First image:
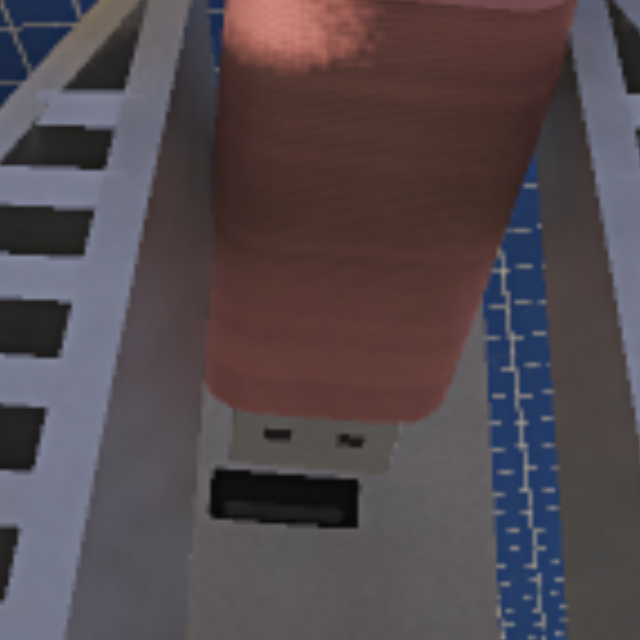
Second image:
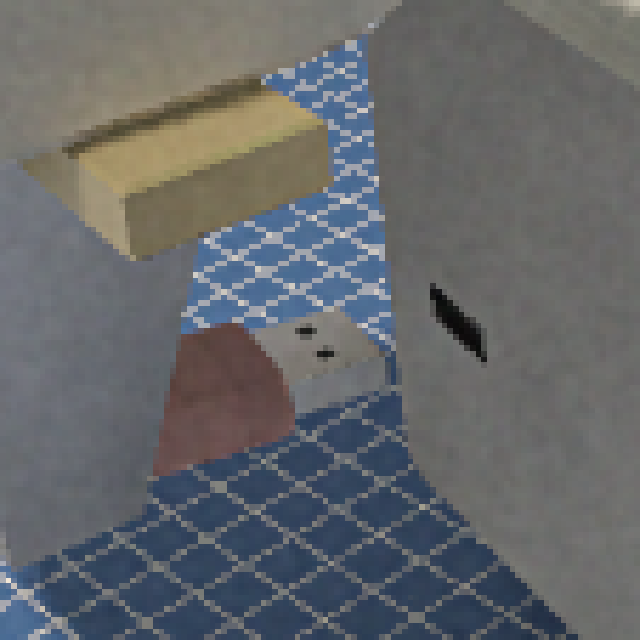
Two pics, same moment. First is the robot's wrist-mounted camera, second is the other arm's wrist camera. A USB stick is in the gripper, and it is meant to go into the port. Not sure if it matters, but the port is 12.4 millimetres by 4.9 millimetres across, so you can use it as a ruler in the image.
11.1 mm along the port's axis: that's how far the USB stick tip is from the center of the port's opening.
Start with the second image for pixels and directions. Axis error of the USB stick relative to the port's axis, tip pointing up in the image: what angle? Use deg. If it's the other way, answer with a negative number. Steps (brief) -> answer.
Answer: Tip at [364, 345]
20 mm back along its center line: [195, 397]
If it were straight, that would be at [197, 403]
The difference has a component of 6.3 px up in the image
At about 9.41 px/mm, that's 6.3 / 9.41 = 0.7 mm
Its rear end leans asin(0.7 / 20) = 2° that way, so its tip points down in the image
Answer: -2
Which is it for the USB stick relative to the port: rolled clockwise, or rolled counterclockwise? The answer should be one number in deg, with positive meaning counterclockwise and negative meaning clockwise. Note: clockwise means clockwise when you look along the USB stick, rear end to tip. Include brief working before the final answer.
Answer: Across its tip, its midline runs from [362, 328] to [365, 363]
Matched to the port, that would run from [362, 328] to [365, 363]
So it's rolled about 0°
Answer: 0
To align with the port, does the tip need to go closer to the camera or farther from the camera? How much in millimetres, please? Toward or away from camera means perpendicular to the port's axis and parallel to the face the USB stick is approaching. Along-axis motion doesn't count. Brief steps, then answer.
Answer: The second image: tip at [364, 345], port at [457, 323]
The first image: tip at [308, 444], port at [284, 499]
Let g be the gap along the axis, d the offset away from the second image's camera, and s the offset downward in the second image
s ≈ -1.0 mm
In the second image it looks 10.5 mm out along the axis: 0.93 g + 0.37 d = 10.5
In the first image it looks 1.2 mm across the axis (right is positive): 0.77 d - 0.63 s = 1.2
Solving: g = 11.0 mm, d = 0.7 mm
Answer: 0.7 mm closer
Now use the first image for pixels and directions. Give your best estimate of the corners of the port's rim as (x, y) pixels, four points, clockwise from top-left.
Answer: [212, 467], [359, 479], [358, 529], [207, 518]
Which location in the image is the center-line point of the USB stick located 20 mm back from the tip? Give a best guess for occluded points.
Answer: [336, 311]
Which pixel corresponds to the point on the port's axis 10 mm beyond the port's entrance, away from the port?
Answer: [292, 445]
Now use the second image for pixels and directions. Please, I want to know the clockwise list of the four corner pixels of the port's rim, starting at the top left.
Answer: [430, 280], [483, 329], [486, 366], [433, 317]
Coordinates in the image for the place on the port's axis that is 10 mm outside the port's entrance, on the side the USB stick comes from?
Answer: [377, 351]
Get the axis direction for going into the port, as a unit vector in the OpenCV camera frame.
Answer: [0.84, -0.24, 0.48]
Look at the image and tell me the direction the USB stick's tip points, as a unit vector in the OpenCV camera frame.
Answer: [0.85, -0.21, 0.47]
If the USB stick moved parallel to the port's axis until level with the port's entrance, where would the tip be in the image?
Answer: [452, 315]
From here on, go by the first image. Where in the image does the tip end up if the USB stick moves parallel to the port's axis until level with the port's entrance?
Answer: [298, 504]
